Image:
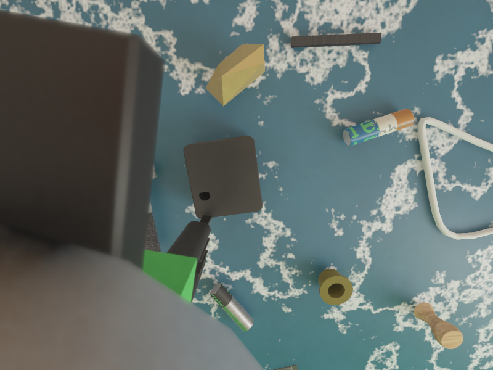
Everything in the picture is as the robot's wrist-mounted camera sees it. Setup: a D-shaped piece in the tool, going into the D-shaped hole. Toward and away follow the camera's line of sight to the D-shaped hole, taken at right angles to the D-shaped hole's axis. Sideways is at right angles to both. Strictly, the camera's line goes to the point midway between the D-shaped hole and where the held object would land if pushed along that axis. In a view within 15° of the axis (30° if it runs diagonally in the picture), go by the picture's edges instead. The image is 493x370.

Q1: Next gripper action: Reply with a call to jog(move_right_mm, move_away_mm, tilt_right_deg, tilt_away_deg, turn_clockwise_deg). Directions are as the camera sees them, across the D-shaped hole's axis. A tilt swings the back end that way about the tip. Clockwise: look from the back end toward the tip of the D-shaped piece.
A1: jog(-9.4, -15.5, 2, 3, -17)
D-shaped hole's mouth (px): [204, 195]
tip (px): [207, 218]
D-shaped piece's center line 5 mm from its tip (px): [206, 220]
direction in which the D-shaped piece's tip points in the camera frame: [0.00, -0.16, 0.99]
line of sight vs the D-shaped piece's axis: 19°
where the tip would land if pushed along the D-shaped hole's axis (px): [207, 218]
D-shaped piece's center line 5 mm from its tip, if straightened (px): [206, 220]
